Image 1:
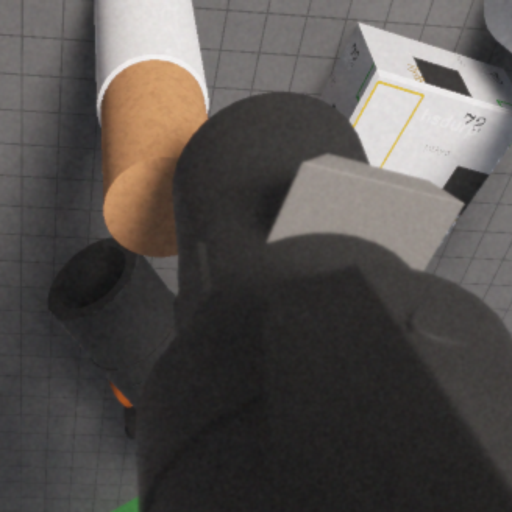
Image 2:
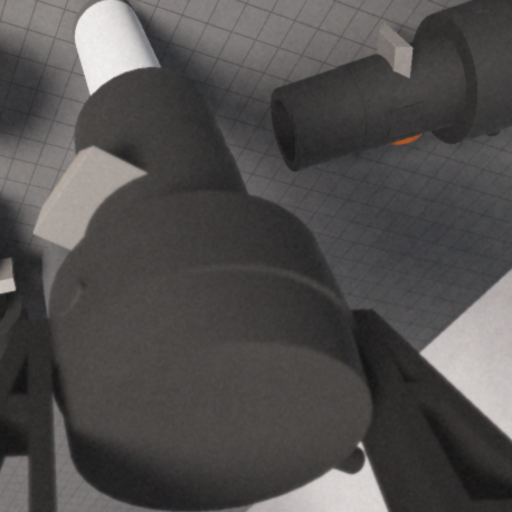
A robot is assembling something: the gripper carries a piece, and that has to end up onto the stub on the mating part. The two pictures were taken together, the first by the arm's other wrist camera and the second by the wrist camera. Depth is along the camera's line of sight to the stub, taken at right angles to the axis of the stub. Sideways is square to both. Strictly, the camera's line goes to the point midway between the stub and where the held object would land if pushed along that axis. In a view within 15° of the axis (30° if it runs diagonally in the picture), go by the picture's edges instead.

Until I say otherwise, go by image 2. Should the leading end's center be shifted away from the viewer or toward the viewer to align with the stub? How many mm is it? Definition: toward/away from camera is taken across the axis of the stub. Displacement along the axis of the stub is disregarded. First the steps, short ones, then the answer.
Image 2: leading end at [143, 133], stub at [159, 172]
Image 1: leading end at [268, 185], stub at [162, 209]
Let g be the gap along the axis, d the offset away from image 2's camera, and s the offset to the right in image 2
s ≈ -0.4 mm
In image 2 it looks -9.0 mm out along the axis: 0.59 g + 0.81 d = -9.0
In image 1 it looks 16.6 mm across the axis (right is positive): -0.86 d + 0.52 s = 16.6
Solving: g = 11.6 mm, d = -19.5 mm
Answer: 19.5 mm away
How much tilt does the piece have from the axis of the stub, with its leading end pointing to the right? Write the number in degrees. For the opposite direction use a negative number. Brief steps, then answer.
Leading end at [143, 133]
50 mm back along its center line: [180, 291]
If it were straight, that would be at [201, 291]
The difference has a component of 19.9 px to the left
At about 6.24 px/mm, that's 19.9 / 6.24 = 3.2 mm
Its rear end leans asin(3.2 / 50) = 4° that way, so its leading end points to the right
Answer: 4
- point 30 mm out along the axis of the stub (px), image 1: [174, 327]
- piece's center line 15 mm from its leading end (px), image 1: [281, 239]
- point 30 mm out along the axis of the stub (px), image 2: [188, 249]
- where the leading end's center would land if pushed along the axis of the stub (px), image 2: [133, 107]
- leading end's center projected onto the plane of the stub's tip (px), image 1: [258, 143]
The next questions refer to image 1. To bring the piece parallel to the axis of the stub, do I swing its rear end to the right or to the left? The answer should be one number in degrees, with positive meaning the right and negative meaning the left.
0
